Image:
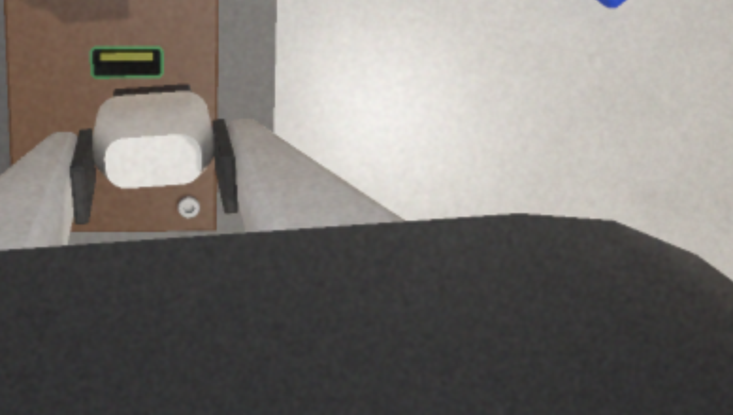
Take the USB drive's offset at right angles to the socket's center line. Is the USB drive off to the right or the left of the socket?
It's off to the right.

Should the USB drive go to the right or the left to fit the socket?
It should go to the left.

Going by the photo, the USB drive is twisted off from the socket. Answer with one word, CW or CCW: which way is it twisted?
CCW
